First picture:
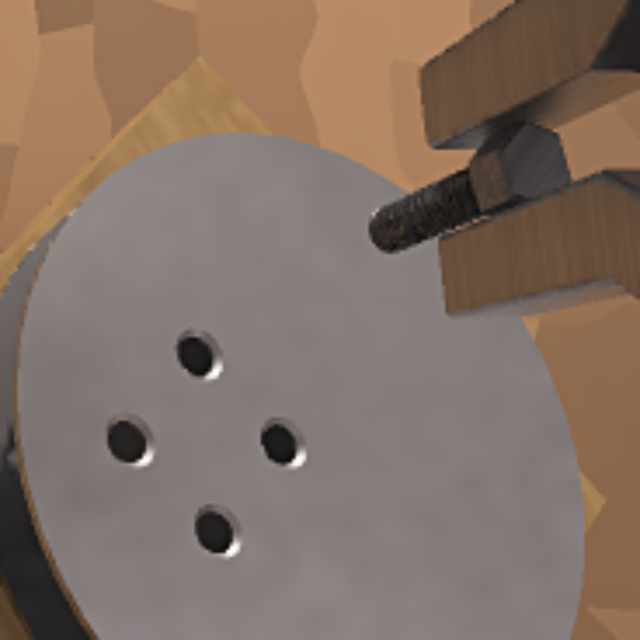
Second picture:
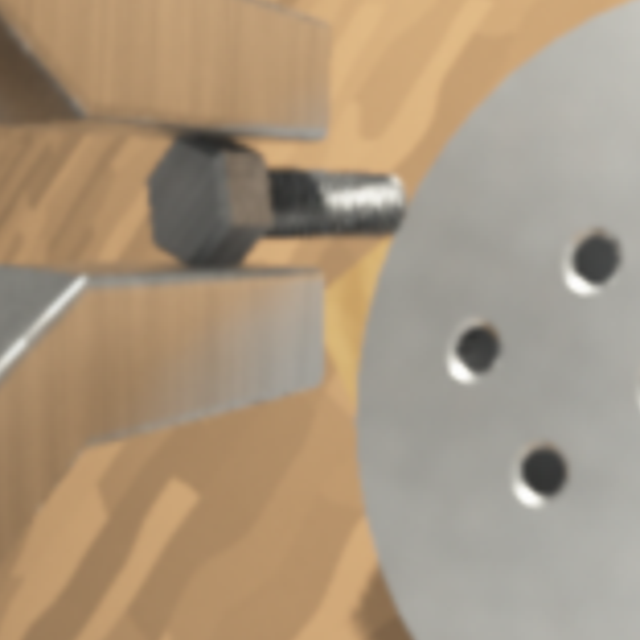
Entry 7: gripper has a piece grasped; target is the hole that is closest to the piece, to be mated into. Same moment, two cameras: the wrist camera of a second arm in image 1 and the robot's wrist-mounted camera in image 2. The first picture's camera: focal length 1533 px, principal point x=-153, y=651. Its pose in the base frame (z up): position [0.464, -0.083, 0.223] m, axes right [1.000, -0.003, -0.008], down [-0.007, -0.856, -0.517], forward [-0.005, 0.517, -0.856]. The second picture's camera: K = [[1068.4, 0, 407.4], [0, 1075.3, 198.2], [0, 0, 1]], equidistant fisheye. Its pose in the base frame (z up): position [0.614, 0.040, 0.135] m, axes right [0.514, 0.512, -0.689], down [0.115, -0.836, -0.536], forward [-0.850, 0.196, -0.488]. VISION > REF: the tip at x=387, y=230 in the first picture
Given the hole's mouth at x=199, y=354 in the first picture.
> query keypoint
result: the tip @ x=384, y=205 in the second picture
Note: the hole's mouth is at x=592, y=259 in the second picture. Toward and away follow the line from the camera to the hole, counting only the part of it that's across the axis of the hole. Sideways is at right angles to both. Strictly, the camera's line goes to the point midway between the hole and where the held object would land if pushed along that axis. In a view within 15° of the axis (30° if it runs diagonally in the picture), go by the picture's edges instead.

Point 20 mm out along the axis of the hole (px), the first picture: x=285, y=297
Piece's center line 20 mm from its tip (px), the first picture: x=509, y=177
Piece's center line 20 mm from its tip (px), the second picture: x=222, y=201
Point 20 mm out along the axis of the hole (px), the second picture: x=517, y=234
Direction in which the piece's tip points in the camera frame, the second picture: [0.62, 0.02, 0.79]
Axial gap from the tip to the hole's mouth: 0.0419 m
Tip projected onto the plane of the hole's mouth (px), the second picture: x=575, y=267
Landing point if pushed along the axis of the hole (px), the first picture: x=188, y=361

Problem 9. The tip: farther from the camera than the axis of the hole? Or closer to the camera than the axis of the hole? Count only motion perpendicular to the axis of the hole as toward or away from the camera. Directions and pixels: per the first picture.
Closer

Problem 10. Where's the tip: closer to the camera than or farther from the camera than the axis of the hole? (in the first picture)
Closer

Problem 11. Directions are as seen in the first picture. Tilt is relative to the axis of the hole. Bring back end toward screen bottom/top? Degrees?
Toward screen top, 7°

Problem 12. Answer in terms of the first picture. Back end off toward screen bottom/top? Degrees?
Toward screen bottom, 7°

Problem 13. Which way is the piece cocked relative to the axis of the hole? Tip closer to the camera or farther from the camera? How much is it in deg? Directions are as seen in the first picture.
Farther, 7°

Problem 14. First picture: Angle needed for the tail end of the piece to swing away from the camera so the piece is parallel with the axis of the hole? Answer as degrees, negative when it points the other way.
7
